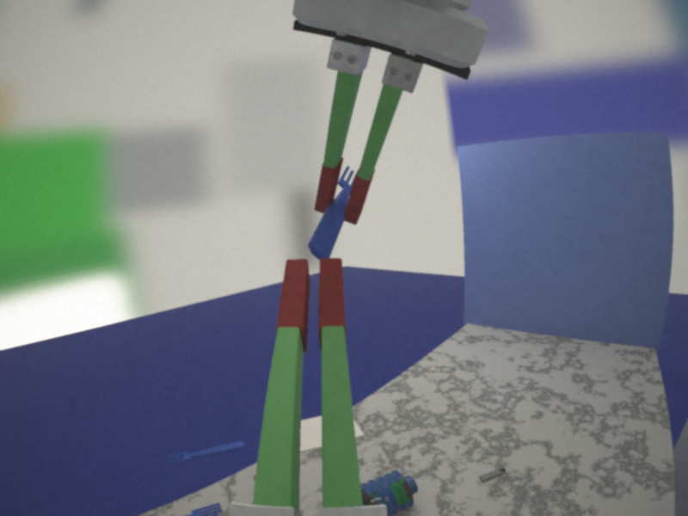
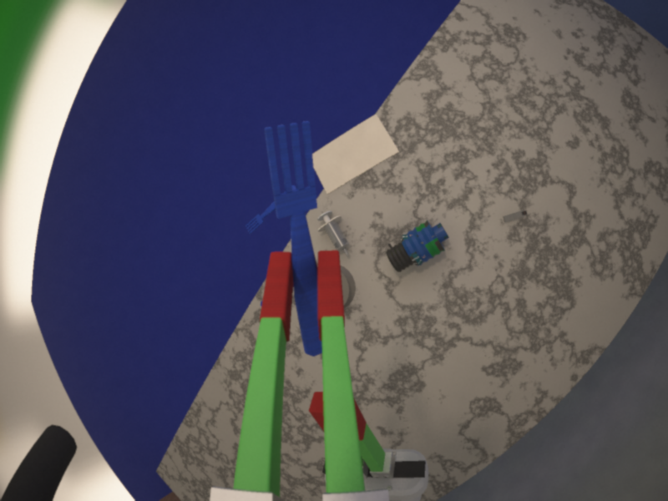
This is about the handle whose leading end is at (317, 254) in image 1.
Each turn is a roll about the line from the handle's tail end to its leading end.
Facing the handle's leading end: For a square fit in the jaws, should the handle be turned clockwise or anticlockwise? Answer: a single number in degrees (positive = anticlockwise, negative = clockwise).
28.0
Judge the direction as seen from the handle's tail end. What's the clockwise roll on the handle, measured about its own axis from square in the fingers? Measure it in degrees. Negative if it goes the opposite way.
-28.0
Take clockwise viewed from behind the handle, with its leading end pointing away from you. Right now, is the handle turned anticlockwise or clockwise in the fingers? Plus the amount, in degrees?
anticlockwise, 28.0°
